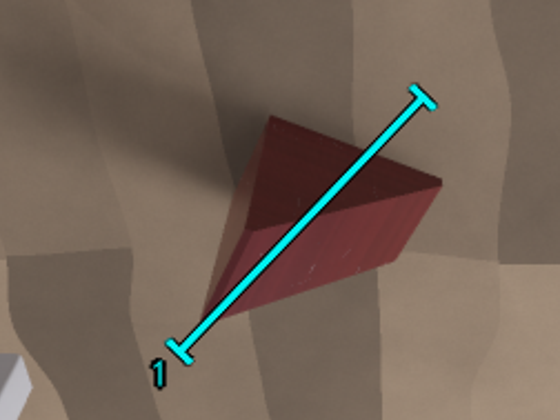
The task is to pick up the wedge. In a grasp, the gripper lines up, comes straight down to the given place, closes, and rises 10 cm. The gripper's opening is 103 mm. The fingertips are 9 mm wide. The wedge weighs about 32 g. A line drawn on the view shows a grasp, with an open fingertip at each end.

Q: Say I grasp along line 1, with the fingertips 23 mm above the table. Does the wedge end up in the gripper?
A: Yes.
